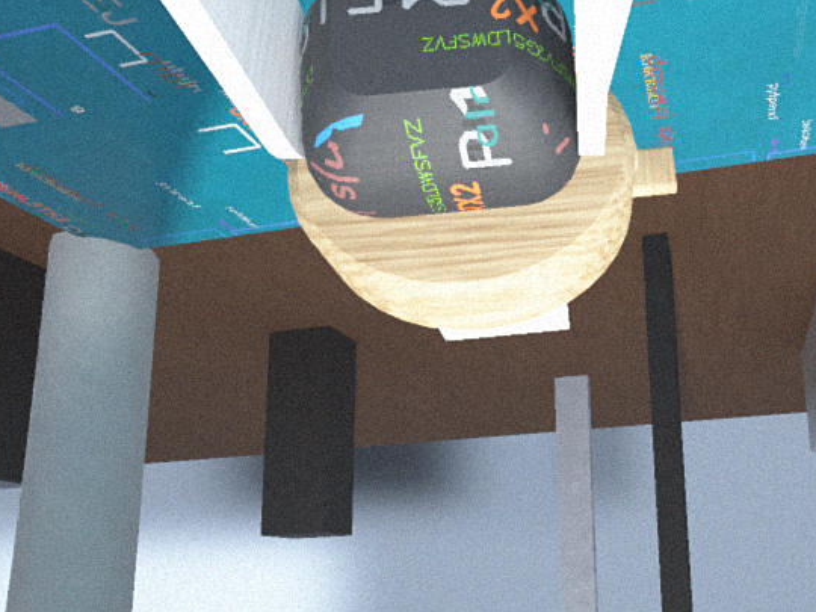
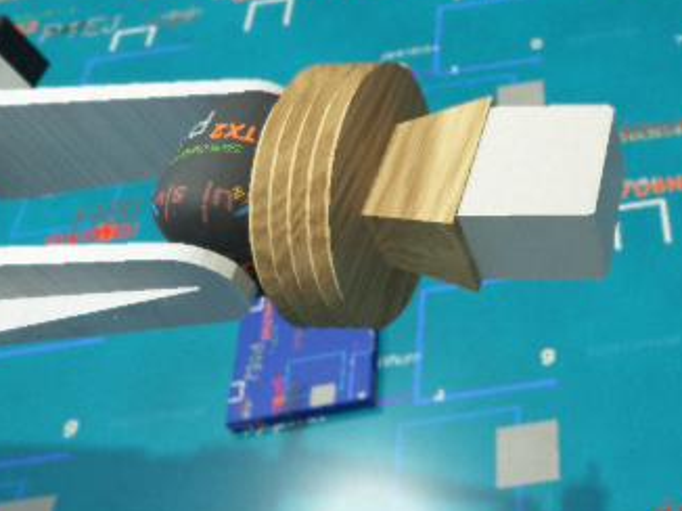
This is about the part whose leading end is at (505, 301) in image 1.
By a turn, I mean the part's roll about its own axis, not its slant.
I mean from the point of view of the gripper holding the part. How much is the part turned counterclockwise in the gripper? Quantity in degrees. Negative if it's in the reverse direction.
5

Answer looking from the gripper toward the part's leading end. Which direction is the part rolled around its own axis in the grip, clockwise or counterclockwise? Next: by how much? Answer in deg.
Counterclockwise, 5°

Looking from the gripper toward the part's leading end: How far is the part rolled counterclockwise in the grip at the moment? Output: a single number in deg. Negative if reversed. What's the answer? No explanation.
5

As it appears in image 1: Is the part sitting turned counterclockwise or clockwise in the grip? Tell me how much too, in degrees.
Counterclockwise, 5°
